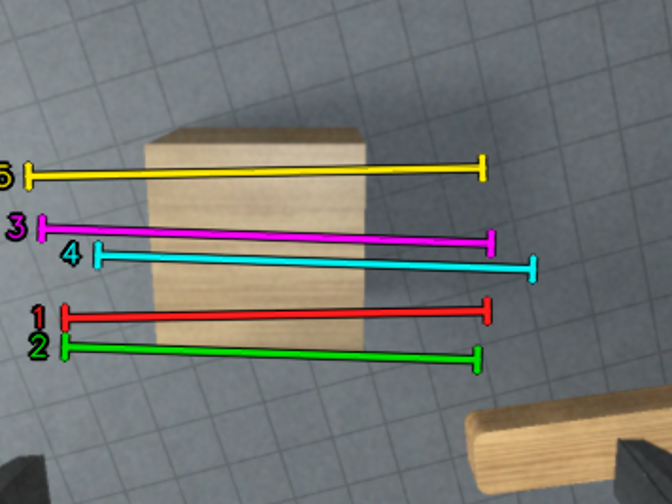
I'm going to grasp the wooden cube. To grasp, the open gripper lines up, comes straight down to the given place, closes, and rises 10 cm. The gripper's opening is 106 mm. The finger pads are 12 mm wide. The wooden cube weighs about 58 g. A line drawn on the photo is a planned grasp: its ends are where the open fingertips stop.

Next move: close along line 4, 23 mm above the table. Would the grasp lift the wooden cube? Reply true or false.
true
